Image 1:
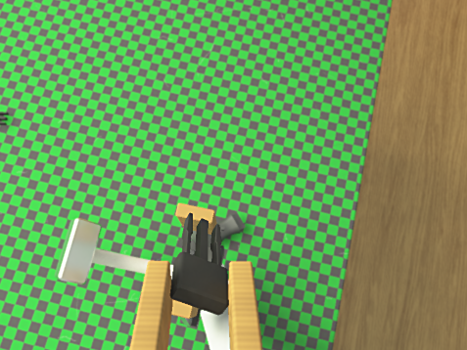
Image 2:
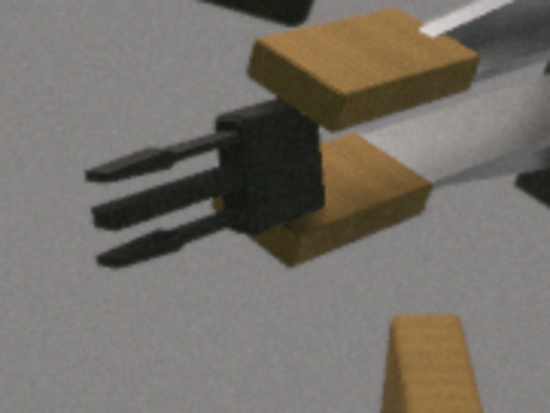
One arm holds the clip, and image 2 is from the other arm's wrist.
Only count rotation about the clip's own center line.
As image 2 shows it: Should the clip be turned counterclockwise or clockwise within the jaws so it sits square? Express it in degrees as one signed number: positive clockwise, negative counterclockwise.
26
